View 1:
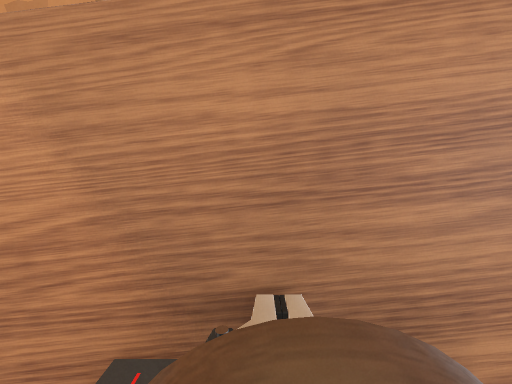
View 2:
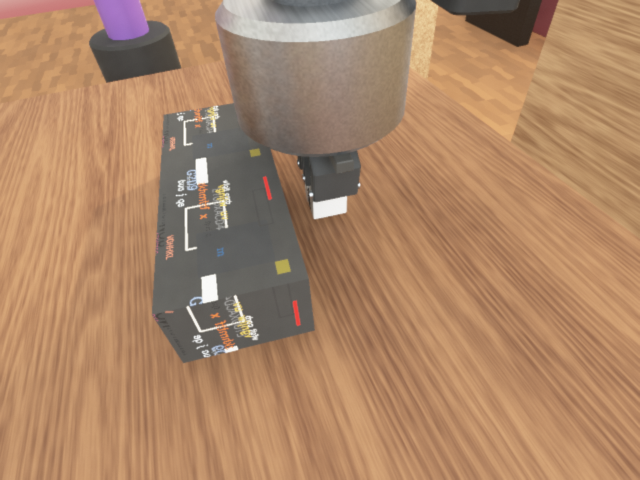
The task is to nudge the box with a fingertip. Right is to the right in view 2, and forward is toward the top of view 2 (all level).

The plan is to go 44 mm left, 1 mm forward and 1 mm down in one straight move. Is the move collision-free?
No.
